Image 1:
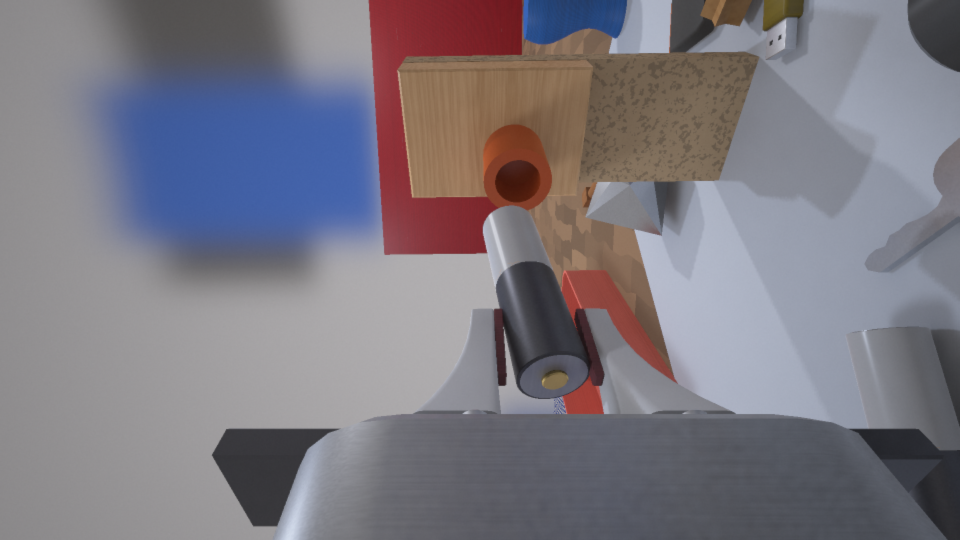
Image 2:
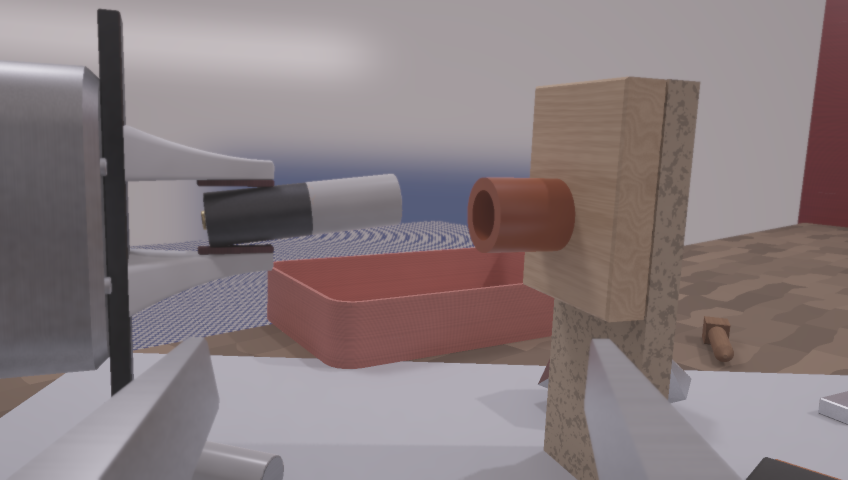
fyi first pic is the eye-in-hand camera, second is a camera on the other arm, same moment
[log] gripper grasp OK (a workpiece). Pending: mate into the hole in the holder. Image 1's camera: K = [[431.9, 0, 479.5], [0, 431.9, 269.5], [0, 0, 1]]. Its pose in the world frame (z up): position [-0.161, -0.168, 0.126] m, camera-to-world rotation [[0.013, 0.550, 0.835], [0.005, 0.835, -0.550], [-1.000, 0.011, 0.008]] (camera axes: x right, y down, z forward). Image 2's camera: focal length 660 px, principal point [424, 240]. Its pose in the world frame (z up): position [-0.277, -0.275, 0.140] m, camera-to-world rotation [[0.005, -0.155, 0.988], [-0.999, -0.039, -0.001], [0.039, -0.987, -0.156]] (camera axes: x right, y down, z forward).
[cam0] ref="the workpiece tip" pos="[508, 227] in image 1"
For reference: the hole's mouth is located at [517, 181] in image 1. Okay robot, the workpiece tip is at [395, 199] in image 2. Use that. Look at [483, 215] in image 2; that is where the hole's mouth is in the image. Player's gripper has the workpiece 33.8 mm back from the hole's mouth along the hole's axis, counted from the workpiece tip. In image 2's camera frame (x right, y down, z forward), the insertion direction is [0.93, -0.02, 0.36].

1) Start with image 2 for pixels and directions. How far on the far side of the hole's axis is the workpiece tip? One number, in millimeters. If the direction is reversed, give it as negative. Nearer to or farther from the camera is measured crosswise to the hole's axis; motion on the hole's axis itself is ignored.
+1
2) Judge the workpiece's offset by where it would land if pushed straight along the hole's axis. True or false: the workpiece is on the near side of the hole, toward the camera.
False
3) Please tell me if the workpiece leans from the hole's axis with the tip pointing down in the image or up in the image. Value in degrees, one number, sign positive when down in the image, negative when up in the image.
-6
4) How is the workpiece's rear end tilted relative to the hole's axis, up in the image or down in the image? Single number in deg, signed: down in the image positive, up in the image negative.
+6
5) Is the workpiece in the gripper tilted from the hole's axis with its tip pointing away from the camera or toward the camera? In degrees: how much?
4° toward
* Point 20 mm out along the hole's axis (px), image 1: [521, 204]
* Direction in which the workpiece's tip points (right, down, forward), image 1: [-0.12, -0.63, 0.77]
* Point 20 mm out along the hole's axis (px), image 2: [433, 215]
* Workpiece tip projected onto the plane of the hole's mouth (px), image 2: [481, 199]
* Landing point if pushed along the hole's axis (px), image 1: [503, 186]
